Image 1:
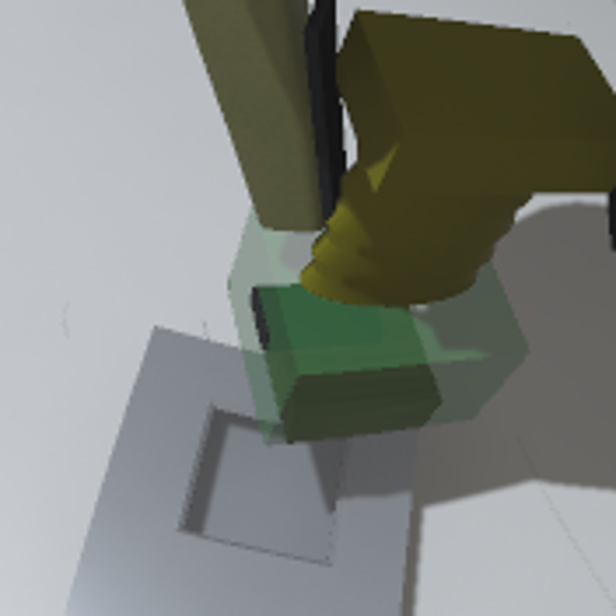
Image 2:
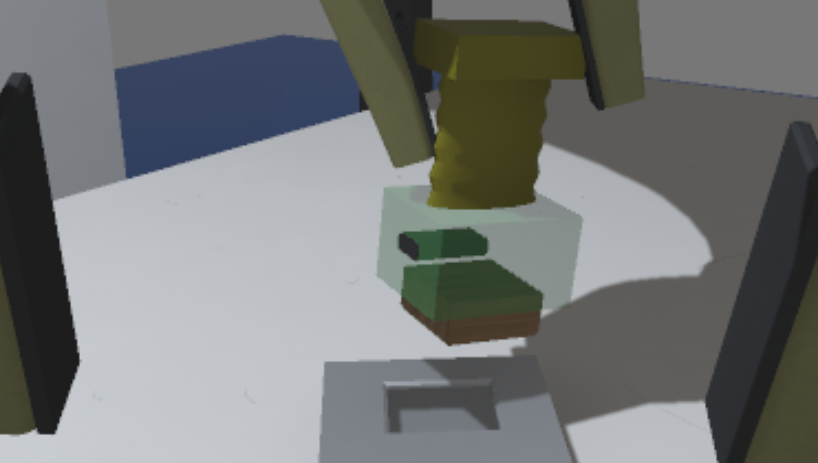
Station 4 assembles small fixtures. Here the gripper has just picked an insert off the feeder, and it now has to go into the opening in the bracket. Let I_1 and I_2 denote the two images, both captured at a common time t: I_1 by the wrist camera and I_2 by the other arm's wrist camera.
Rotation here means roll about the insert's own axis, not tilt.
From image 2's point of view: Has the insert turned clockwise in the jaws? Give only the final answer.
no
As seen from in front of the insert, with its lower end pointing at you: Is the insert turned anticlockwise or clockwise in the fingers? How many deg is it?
clockwise, 24 degrees
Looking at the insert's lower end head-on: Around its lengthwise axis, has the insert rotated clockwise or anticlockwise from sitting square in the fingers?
clockwise
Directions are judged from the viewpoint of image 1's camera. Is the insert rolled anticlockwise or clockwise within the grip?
anticlockwise
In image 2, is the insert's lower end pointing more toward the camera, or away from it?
away
